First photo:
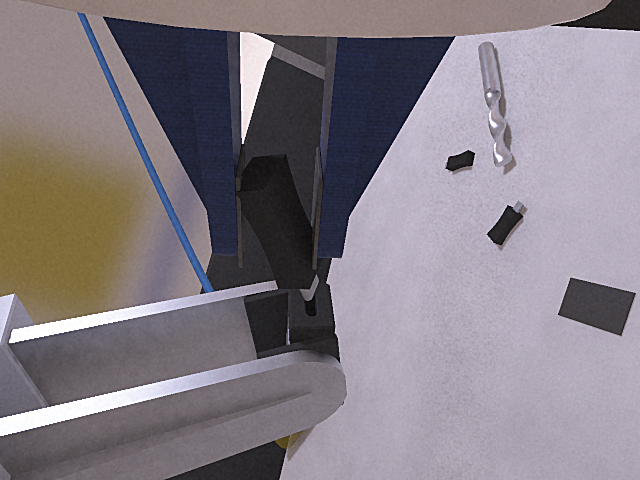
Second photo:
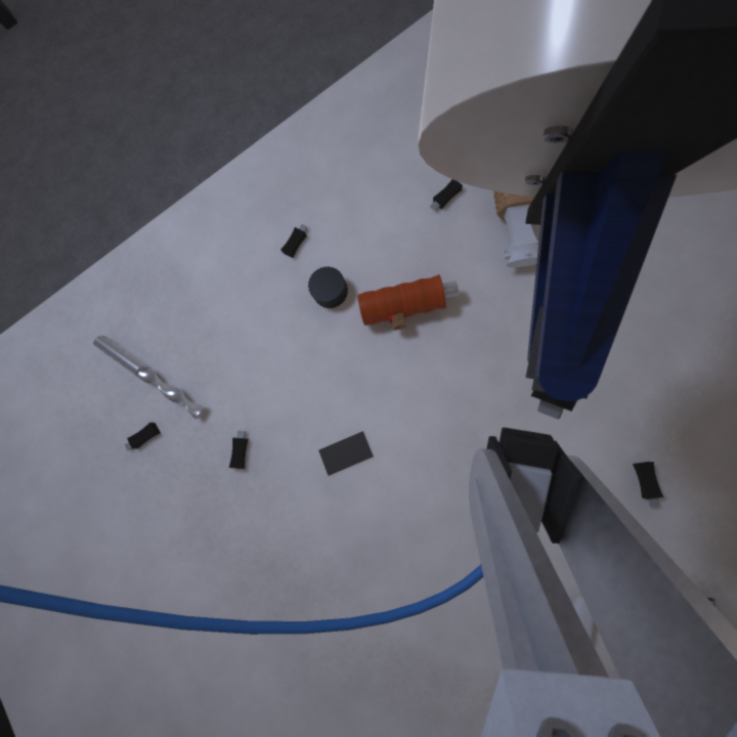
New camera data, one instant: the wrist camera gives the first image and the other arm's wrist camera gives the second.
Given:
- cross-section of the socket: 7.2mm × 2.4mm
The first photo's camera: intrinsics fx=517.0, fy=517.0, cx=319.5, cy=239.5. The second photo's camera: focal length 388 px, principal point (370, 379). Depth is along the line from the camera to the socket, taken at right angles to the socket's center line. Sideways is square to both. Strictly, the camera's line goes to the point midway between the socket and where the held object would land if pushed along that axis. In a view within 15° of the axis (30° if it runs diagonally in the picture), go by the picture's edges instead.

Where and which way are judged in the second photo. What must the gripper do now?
Tilt the grasped fitting's tail end 5° left and 21° farther from the camera, pivoting on its tip. Twist it 23° counterclockwise, as seen from its tail end. Shift the grasped fitting 4 mm left. Then push it straight in.
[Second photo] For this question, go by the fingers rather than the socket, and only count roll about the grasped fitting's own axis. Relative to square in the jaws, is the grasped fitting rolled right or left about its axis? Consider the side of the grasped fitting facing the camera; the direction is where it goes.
left
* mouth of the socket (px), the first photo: (311, 303)
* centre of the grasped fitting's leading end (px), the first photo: (312, 290)
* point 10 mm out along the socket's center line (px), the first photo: (313, 270)
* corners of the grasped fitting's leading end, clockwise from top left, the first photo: (313, 279), (320, 279), (310, 301), (303, 301)
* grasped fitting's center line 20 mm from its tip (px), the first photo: (278, 217)
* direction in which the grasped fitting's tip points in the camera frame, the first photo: [0.31, 0.74, 0.60]
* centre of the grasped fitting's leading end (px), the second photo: (548, 413)
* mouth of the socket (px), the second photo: (528, 436)
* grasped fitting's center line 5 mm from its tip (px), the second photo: (553, 400)
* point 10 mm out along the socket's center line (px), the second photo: (535, 403)
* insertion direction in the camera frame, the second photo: [-0.09, 0.96, 0.25]
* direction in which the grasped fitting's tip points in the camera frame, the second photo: [0.00, 0.81, 0.59]
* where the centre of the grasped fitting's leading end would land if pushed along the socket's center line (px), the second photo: (542, 439)
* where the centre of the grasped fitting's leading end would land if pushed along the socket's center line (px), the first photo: (310, 316)
